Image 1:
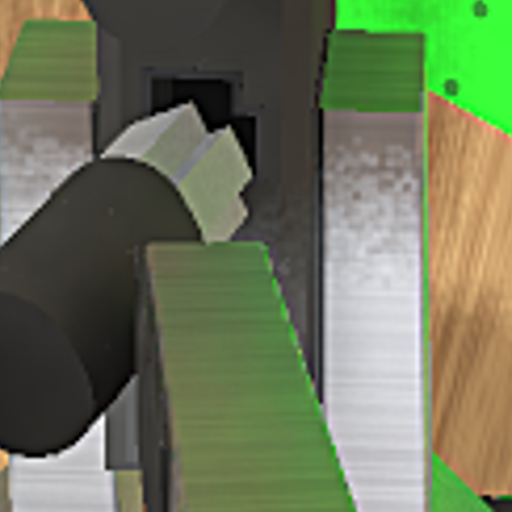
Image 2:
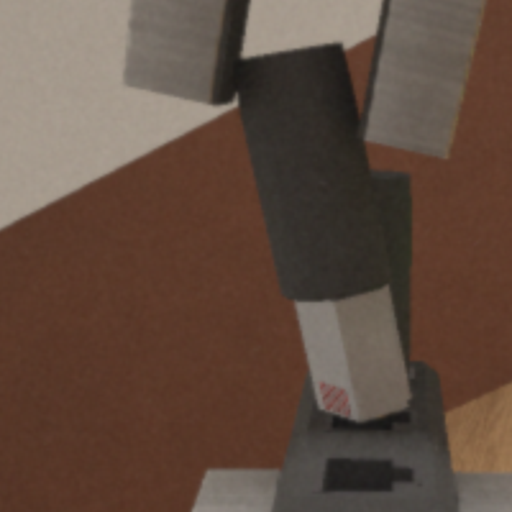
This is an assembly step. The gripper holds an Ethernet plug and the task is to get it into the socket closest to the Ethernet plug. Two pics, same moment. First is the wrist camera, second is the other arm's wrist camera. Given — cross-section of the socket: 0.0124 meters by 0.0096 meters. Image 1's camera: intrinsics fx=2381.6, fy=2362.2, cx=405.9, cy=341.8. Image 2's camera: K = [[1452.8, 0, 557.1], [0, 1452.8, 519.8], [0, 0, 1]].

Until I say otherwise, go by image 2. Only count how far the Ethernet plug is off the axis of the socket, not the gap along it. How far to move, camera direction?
2.0 mm away from the camera.
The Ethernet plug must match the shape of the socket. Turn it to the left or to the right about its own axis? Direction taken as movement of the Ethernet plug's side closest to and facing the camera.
left
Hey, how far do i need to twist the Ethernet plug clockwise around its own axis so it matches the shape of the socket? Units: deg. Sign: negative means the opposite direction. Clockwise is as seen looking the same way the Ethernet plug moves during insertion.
27
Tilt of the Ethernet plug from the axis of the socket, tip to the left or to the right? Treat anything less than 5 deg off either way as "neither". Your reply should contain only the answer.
right
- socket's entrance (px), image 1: (191, 142)
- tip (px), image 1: (190, 168)
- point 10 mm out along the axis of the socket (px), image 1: (179, 183)
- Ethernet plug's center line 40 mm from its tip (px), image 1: (24, 362)
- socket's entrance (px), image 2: (363, 417)
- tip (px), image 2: (363, 409)
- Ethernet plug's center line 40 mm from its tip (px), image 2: (290, 73)
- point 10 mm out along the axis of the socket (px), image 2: (363, 337)
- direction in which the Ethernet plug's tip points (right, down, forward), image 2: [0.16, 0.93, 0.34]
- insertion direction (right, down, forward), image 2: [-0.05, 0.95, 0.31]
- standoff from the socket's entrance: 0.0015 m
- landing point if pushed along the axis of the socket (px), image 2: (363, 421)
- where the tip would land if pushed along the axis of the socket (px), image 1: (192, 162)
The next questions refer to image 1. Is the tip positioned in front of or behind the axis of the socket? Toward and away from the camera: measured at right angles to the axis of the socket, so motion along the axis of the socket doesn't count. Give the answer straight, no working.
behind
